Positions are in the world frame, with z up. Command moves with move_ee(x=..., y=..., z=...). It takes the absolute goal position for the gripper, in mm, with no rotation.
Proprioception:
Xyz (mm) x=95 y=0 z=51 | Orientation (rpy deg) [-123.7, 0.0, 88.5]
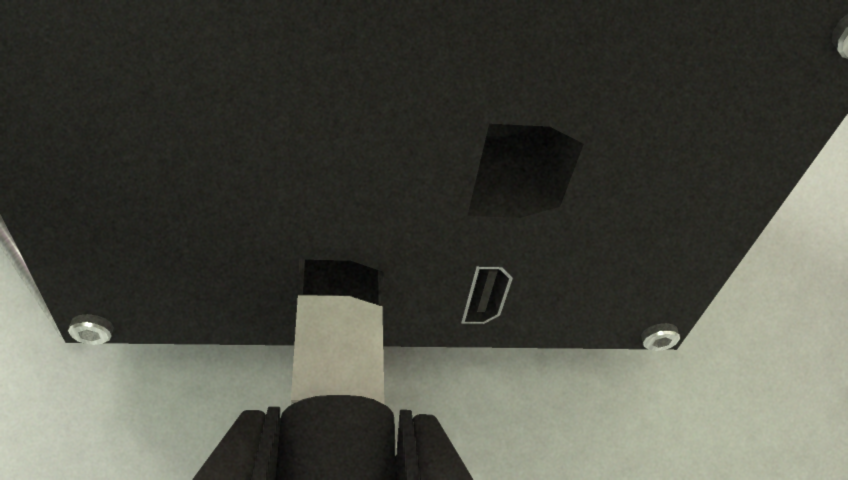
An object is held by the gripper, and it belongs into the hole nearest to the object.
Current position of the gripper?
x=95 y=0 z=51
